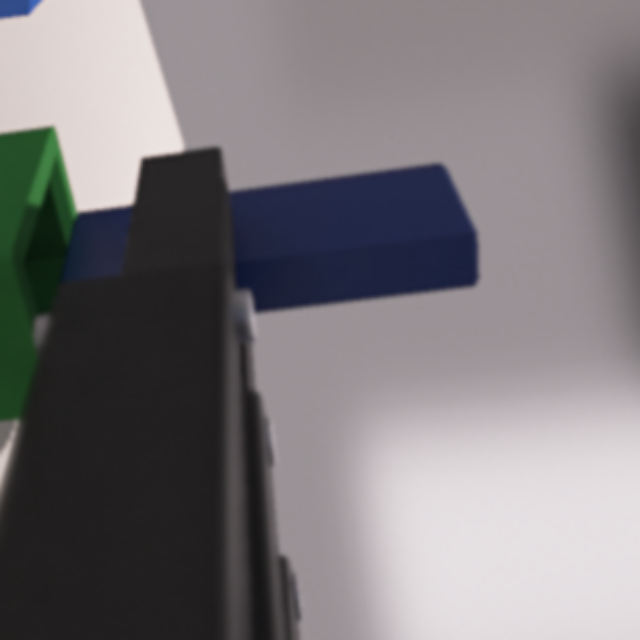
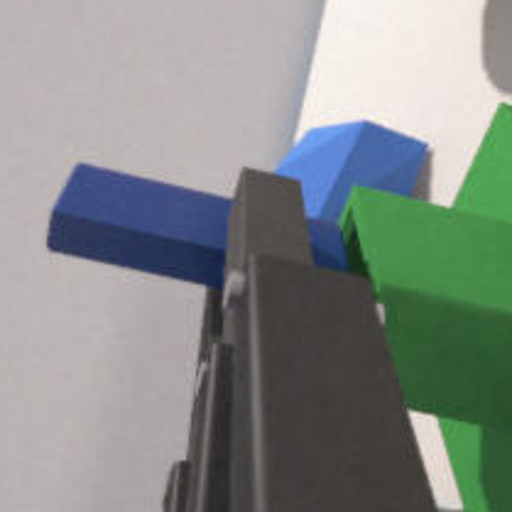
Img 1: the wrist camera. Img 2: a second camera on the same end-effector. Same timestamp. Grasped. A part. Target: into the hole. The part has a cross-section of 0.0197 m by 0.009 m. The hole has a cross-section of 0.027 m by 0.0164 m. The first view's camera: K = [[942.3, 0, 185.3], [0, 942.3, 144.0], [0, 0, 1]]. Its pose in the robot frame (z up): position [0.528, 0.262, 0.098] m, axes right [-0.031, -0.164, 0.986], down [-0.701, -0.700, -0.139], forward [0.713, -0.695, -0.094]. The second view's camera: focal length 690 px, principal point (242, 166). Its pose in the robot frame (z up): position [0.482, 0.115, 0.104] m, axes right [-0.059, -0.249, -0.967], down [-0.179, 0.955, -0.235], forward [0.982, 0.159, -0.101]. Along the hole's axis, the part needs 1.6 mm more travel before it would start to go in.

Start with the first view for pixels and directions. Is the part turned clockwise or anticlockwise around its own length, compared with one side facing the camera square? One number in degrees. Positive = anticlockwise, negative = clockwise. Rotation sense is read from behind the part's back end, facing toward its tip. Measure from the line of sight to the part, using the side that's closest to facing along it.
34
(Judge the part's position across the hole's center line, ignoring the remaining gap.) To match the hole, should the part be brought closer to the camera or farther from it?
Closer
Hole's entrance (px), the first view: (57, 259)
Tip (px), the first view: (72, 271)
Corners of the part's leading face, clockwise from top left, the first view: (74, 219), (84, 257), (69, 328), (58, 286)
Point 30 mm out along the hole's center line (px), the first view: (257, 233)
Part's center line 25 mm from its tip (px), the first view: (236, 250)
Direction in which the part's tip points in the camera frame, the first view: [-0.99, 0.14, 0.09]
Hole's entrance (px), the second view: (344, 281)
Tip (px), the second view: (340, 268)
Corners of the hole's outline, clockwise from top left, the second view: (349, 215), (366, 291), (338, 356), (326, 274)
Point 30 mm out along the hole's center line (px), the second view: (203, 249)
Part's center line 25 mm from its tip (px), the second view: (222, 241)
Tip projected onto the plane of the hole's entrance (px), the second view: (348, 269)
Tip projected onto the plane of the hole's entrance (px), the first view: (61, 272)
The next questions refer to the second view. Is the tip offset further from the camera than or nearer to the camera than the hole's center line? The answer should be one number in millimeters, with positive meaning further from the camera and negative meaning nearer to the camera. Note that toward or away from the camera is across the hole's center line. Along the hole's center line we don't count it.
-1
